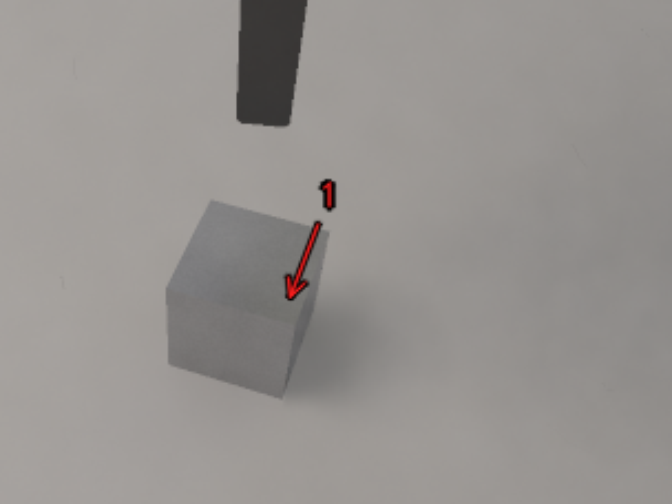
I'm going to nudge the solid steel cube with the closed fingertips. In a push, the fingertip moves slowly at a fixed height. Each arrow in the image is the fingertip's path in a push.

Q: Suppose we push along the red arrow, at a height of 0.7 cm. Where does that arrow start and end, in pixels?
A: From (318, 223) to (290, 296)

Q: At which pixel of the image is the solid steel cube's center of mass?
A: (246, 300)

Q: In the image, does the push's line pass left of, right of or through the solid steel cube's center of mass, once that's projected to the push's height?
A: Right of it

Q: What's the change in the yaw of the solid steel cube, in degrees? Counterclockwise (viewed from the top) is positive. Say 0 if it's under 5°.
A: -17
